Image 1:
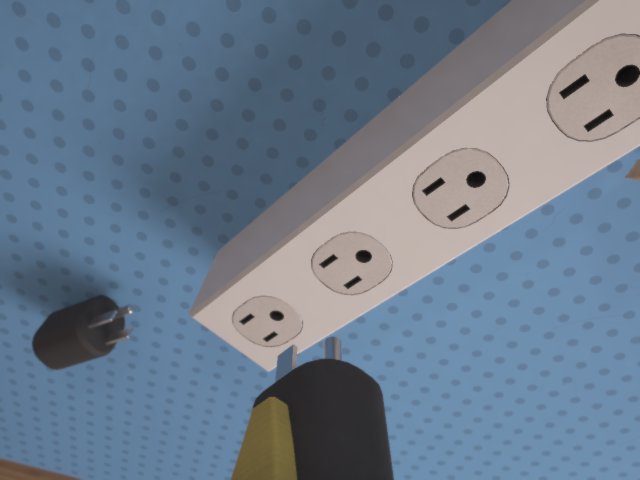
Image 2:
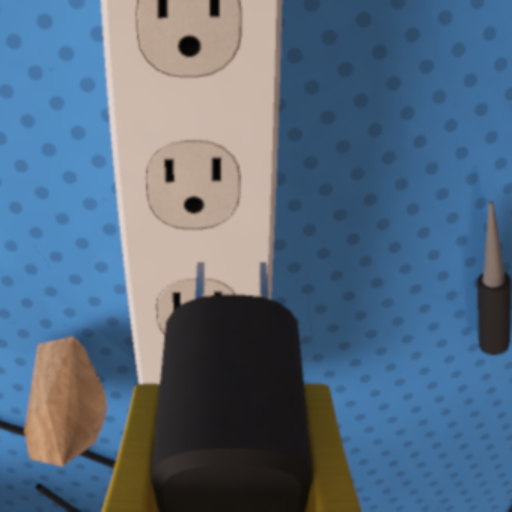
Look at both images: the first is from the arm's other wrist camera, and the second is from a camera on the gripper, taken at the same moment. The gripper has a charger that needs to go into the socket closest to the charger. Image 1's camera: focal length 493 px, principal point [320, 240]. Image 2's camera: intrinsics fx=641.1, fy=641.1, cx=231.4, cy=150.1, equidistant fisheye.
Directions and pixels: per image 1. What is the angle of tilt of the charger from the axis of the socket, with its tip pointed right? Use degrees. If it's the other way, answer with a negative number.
-6
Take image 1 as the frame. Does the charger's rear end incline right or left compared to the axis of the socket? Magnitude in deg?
right, 6°
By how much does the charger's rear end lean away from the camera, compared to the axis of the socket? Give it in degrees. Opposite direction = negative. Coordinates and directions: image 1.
-3
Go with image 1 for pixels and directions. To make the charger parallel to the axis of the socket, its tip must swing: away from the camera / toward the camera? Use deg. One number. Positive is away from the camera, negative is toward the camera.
-3
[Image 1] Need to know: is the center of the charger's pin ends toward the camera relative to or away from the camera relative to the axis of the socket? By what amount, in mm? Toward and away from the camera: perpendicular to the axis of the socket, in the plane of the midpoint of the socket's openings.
toward, 5 mm
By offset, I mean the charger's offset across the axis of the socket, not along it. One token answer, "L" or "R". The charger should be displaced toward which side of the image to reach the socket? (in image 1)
R
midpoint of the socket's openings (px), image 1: [351, 264]
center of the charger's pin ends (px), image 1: [317, 352]
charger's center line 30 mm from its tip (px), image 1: [316, 451]
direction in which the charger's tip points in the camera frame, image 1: [0.00, -0.55, 0.84]
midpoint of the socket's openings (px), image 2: [193, 186]
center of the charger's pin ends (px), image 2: [231, 288]
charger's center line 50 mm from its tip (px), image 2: [231, 504]
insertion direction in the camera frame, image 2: [-0.05, -0.45, 0.89]
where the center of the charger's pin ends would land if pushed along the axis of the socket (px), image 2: [223, 182]
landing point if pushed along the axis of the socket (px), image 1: [333, 252]
